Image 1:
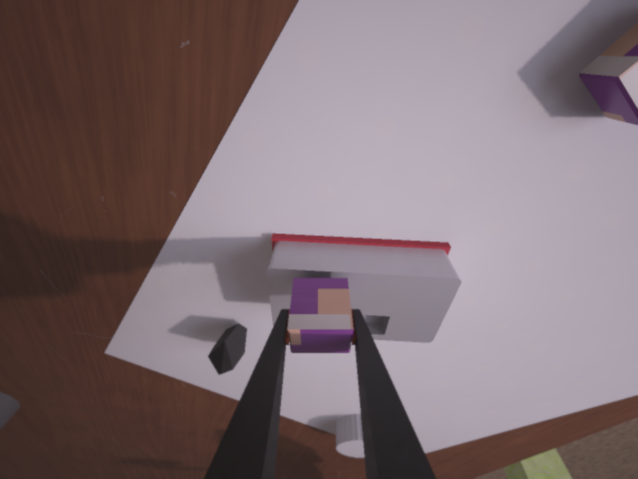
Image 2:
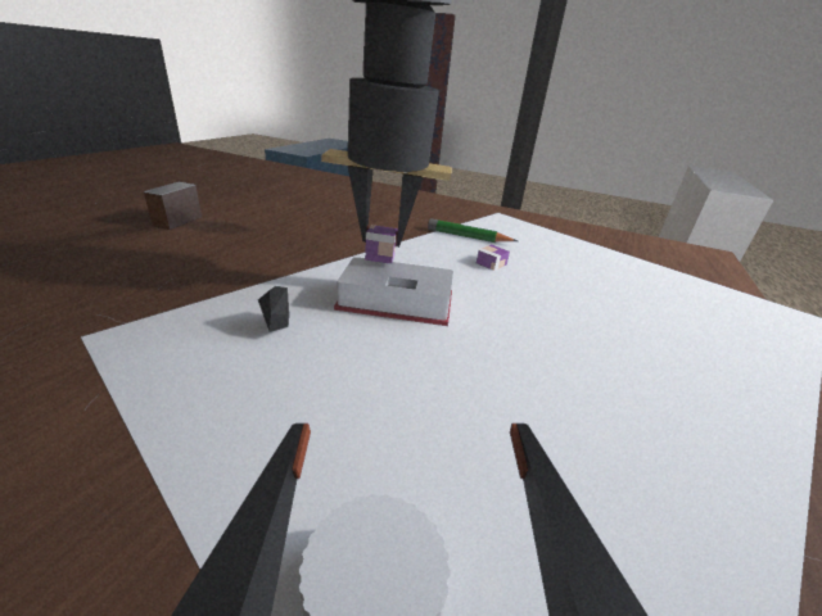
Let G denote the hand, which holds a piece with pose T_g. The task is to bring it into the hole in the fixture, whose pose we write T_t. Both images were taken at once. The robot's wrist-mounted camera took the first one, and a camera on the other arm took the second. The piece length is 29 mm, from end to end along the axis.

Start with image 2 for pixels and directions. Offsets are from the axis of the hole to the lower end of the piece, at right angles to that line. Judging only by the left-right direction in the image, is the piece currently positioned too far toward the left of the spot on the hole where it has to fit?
Yes
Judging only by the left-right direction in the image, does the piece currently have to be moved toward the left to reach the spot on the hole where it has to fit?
No
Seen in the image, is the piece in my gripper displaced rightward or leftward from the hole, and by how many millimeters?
Leftward, 21.1 mm
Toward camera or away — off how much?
37.7 mm away from the camera.
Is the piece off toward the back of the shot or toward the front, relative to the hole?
Toward the back
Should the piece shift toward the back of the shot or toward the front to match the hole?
Toward the front
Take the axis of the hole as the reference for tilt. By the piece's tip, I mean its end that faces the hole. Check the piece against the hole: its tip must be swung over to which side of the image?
Right
